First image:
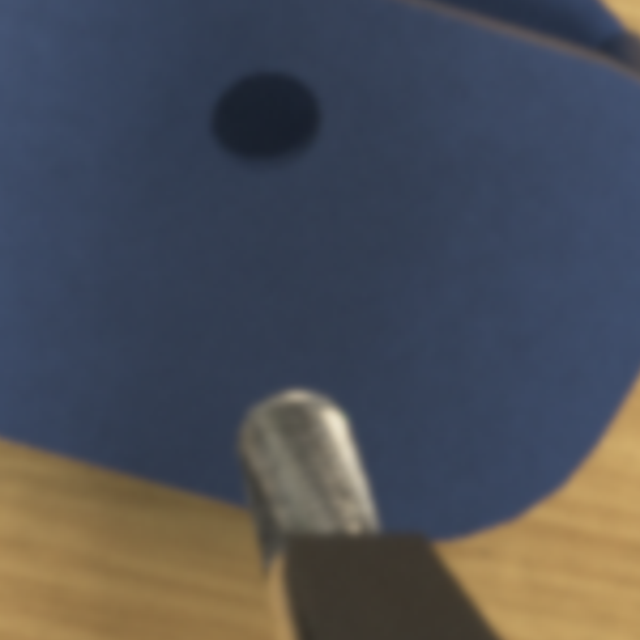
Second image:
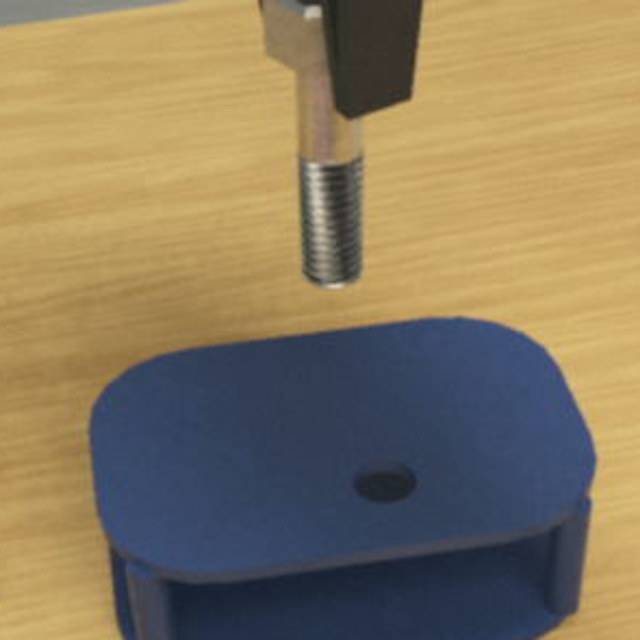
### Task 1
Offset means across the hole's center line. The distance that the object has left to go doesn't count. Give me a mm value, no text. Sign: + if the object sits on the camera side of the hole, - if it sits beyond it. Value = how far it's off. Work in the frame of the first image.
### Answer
-12.5

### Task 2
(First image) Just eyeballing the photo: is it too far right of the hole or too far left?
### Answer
It's too far left.
